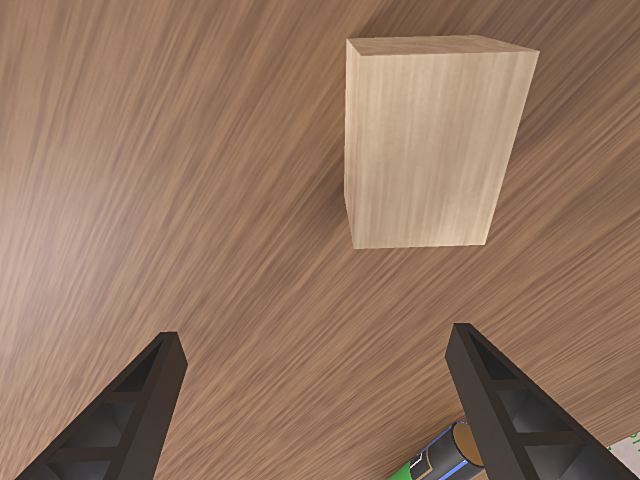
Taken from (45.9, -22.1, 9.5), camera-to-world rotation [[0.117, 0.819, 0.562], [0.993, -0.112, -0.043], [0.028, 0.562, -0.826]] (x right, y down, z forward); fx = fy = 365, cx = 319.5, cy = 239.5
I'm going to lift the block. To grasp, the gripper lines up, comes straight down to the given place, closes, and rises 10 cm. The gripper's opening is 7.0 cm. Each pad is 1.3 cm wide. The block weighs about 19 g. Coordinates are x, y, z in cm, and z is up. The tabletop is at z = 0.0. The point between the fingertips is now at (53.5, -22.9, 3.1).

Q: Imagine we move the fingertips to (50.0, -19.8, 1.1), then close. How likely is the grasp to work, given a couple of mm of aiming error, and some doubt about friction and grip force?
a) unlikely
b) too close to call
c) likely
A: c

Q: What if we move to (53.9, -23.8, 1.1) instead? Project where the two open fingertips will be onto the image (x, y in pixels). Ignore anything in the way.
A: (178, 307) and (401, 300)
